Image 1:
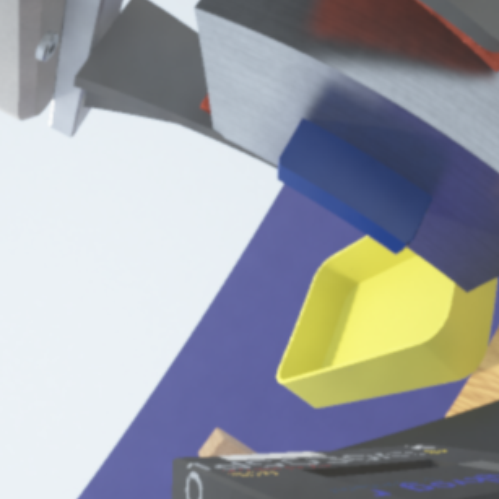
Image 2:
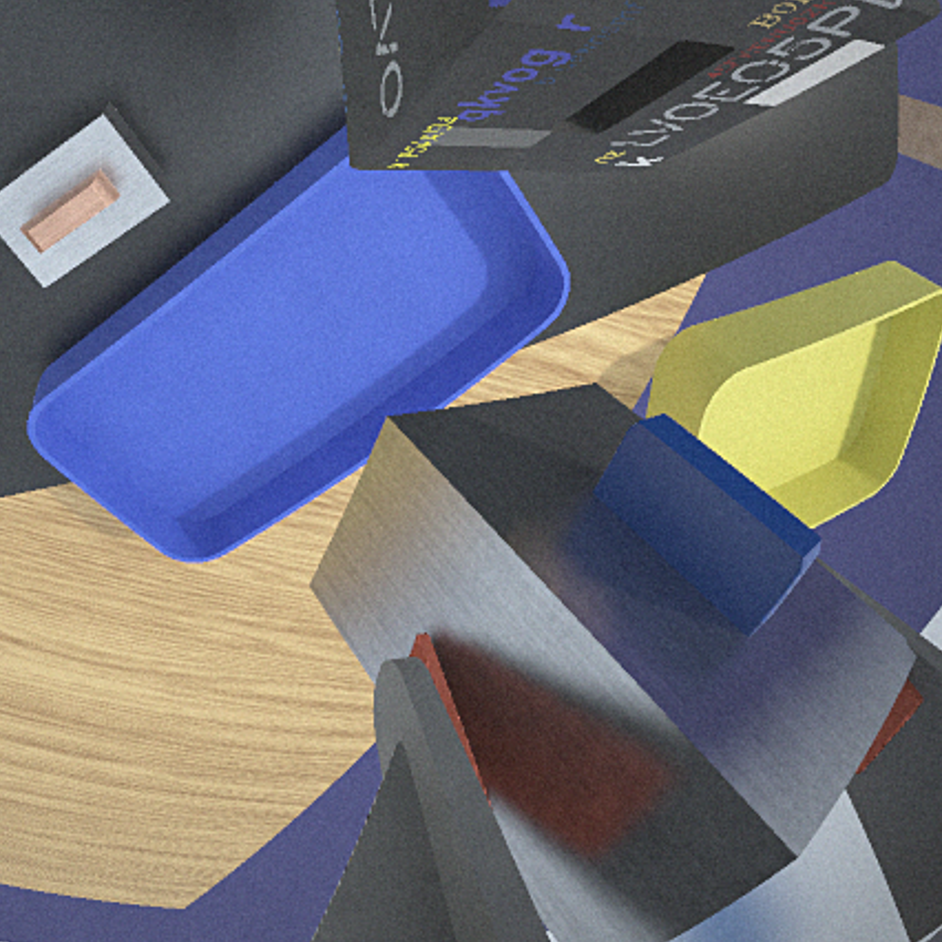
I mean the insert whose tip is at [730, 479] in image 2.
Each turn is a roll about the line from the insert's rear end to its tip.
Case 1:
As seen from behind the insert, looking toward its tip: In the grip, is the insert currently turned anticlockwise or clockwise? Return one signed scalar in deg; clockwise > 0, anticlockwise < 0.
20
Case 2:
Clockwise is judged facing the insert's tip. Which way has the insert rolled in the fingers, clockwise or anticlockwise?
anticlockwise
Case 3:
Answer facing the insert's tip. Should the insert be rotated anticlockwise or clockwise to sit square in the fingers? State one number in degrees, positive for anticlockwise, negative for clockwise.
-20
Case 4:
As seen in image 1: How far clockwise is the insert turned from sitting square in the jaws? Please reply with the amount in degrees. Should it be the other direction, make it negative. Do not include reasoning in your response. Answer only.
-20
